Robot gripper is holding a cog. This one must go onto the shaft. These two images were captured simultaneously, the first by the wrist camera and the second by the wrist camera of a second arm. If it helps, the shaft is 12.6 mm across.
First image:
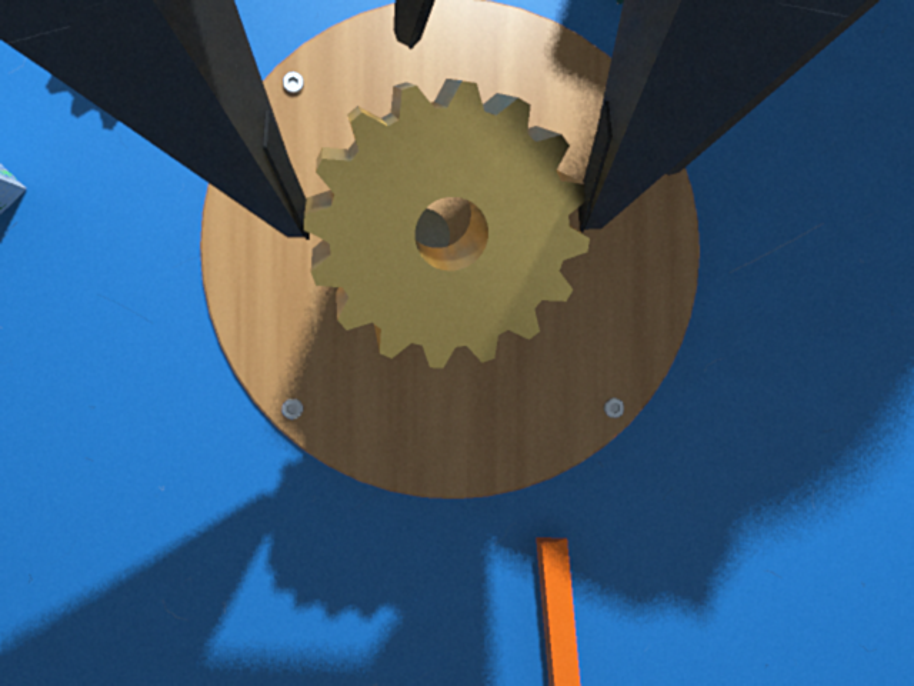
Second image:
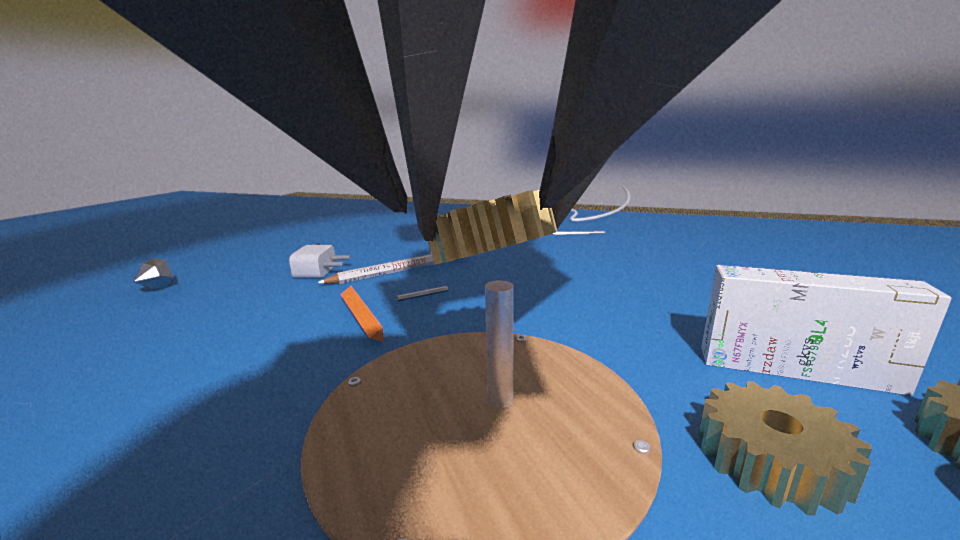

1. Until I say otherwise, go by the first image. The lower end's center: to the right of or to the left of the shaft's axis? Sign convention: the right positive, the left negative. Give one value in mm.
3
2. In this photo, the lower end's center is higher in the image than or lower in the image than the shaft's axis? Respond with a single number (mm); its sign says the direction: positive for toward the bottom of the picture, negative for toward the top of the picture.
-2
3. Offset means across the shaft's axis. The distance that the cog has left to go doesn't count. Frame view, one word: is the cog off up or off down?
up
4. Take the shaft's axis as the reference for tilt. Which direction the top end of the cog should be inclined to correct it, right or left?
It should be inclined to the left.
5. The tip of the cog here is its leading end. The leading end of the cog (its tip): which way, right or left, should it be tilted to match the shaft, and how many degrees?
Right, 5.5°
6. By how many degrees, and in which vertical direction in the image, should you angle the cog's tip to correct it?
20.3° down
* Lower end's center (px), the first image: (438, 215)
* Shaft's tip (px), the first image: (422, 235)
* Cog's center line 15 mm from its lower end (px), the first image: (449, 231)
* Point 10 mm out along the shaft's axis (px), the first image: (423, 229)
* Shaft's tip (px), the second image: (499, 285)
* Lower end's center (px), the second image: (494, 248)
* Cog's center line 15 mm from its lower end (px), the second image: (485, 213)
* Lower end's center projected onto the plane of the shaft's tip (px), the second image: (495, 288)
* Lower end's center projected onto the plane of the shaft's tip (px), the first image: (434, 227)
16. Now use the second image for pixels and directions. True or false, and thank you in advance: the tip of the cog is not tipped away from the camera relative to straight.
True
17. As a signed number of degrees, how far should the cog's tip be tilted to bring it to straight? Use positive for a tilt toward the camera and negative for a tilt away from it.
-16.0°
